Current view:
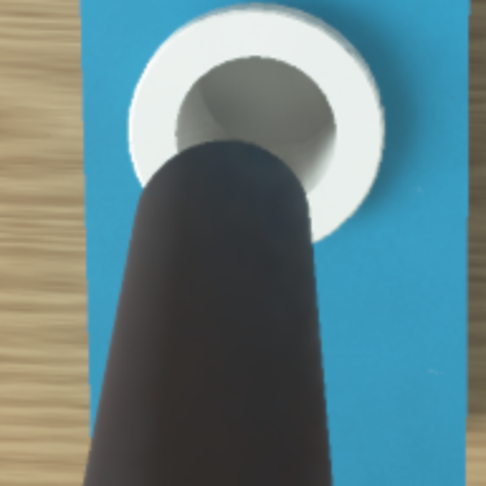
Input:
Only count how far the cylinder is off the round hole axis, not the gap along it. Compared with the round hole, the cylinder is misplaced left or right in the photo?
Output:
Left
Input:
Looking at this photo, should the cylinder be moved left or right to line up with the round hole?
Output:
It should be moved right.
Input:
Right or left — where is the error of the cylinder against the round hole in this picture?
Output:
Left
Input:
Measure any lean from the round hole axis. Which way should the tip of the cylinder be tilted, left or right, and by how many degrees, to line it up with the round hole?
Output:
Right, 6 degrees
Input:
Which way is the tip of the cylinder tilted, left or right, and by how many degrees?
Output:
Left, 6 degrees
